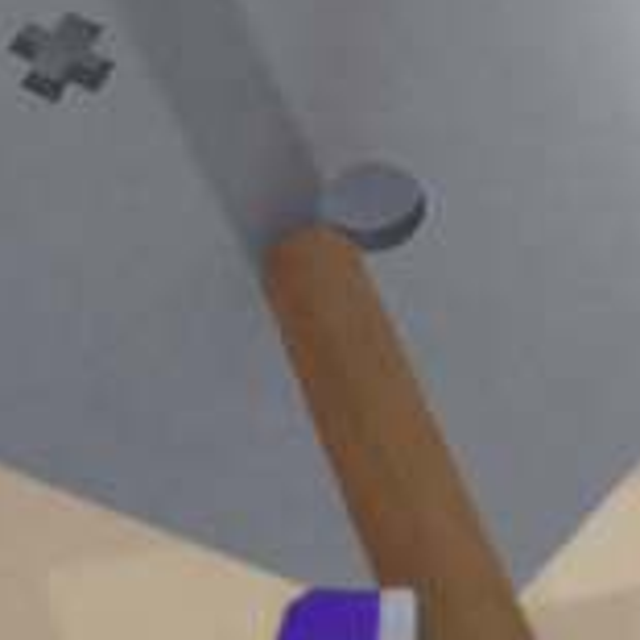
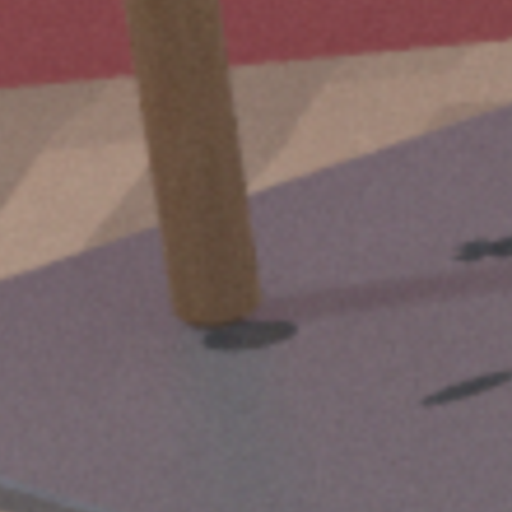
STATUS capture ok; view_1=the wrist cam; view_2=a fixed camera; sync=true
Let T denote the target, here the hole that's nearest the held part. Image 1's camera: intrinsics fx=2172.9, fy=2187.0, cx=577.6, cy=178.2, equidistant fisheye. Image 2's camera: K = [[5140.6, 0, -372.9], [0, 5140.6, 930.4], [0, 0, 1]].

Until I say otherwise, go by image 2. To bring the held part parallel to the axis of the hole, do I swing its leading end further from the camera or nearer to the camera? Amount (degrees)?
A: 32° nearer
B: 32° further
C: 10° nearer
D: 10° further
C
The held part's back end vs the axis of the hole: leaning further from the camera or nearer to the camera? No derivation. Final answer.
Nearer
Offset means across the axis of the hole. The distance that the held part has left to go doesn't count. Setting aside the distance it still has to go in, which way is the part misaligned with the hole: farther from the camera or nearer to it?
Farther
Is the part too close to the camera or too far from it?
Too far
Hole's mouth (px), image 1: [371, 208]
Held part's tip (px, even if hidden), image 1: [309, 266]
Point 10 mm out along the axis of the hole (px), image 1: [386, 310]
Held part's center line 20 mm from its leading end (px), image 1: [392, 465]
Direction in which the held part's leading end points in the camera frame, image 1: [-0.32, -0.51, 0.80]
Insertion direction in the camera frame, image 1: [-0.16, -0.57, 0.80]
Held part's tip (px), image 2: [218, 311]
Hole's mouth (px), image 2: [250, 335]
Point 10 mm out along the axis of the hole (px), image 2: [231, 197]
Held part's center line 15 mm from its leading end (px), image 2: [188, 117]
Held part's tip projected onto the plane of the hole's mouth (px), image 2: [219, 319]
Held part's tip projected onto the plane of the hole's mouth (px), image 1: [308, 260]
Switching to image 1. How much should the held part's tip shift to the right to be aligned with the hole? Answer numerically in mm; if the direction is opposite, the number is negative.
+4.3
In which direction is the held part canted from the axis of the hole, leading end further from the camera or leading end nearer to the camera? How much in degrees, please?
2° further
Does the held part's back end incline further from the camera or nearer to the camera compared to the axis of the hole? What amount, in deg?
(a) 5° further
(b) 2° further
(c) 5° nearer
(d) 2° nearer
d
